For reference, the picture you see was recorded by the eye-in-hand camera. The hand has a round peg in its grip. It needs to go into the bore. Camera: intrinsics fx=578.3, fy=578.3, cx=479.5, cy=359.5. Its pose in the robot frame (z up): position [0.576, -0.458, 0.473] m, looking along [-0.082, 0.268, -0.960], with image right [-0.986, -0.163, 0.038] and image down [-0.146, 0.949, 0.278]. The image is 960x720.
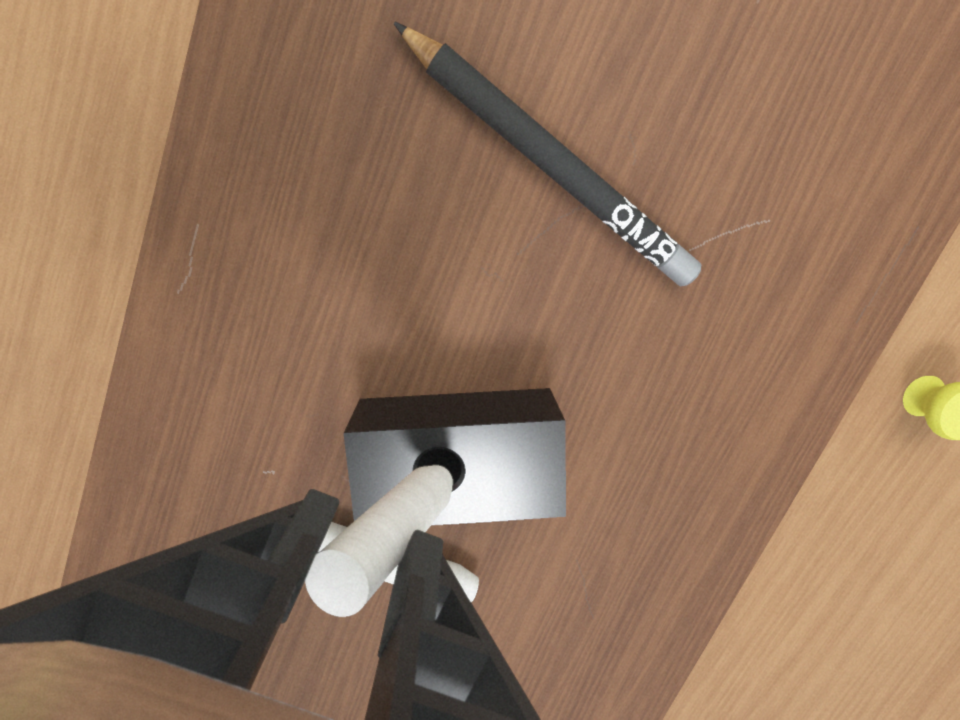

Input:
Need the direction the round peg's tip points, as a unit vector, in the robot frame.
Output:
[-0.31, 0.08, -0.95]
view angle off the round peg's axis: 27 degrees
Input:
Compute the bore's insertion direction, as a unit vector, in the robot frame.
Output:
[0.00, 0.00, -1.00]
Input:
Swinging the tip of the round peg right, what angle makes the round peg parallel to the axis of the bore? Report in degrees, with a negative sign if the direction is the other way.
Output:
-18
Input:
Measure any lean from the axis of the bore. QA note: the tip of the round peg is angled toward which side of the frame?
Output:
Right
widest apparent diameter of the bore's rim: 45 px
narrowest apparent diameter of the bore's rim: 40 px
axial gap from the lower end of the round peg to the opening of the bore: 8.9 mm
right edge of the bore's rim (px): (461,472)
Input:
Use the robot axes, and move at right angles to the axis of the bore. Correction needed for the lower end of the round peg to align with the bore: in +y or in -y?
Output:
+y
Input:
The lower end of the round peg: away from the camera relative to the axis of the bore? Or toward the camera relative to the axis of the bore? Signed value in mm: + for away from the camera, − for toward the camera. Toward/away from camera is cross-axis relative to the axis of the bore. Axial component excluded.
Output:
-1.5
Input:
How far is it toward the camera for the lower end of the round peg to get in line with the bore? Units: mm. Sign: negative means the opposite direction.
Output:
-1.5
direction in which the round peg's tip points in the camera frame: [0.26, -0.14, 0.96]
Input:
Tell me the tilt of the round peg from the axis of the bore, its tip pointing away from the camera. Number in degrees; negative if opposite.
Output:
7
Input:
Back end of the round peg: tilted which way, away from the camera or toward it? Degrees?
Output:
Toward the camera, 7°
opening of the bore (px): (439,471)
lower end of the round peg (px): (437,480)
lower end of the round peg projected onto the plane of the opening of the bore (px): (438,467)
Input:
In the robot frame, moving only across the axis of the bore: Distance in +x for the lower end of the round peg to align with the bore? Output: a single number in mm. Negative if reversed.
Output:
-0.4
